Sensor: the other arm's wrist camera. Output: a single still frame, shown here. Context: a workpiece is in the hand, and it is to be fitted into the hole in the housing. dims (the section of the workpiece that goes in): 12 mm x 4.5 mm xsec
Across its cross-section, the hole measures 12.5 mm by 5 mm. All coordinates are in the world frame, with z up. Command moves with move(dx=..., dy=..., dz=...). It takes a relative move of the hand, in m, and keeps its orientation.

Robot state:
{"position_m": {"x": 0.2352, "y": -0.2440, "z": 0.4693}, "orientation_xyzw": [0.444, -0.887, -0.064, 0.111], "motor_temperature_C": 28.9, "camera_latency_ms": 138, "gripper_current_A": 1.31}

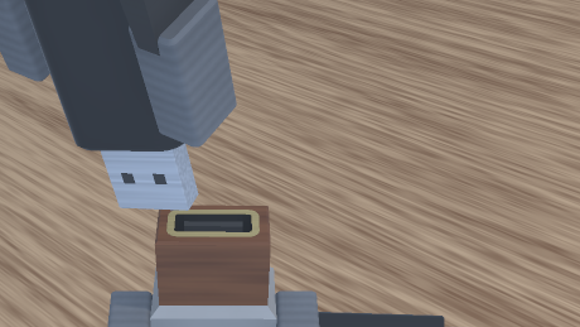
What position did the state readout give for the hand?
{"x": 0.2352, "y": -0.2440, "z": 0.4693}
